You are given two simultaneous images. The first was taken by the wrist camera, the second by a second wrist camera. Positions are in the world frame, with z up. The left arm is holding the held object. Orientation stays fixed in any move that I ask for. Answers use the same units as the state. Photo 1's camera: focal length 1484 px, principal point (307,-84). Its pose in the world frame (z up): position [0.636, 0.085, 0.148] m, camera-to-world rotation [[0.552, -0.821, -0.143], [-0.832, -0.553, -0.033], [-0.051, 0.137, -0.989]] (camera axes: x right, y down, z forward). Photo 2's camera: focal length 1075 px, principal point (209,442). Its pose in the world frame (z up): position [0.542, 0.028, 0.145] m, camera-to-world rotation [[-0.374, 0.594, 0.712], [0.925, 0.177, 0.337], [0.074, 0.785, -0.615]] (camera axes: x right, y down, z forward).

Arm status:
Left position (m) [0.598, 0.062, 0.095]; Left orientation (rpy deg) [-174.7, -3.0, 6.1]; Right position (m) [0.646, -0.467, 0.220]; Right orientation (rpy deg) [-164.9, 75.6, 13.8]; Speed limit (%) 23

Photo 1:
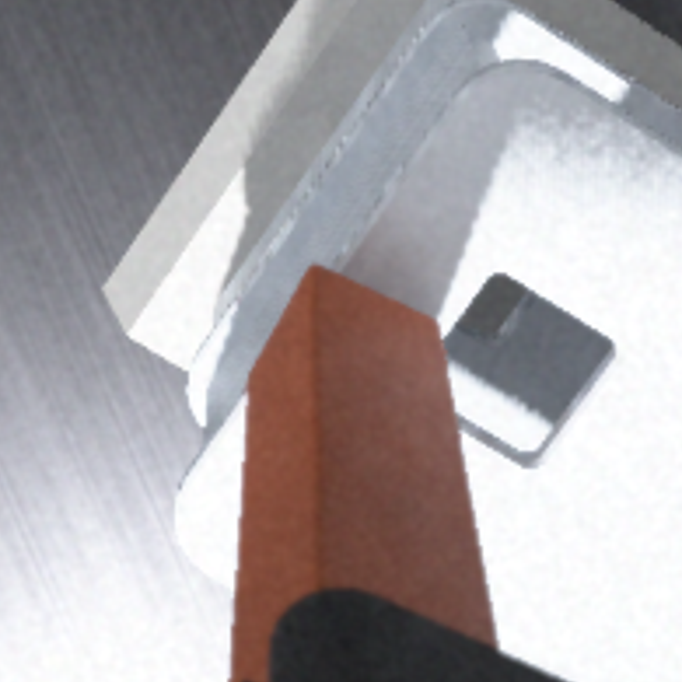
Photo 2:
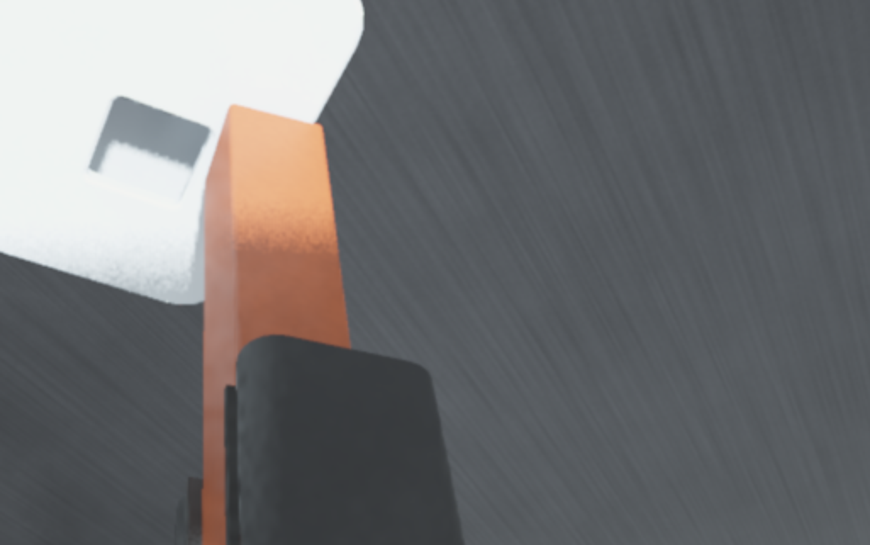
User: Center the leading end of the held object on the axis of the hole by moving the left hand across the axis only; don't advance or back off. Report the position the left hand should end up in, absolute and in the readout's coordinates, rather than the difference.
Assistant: [0.603, 0.051, 0.094]
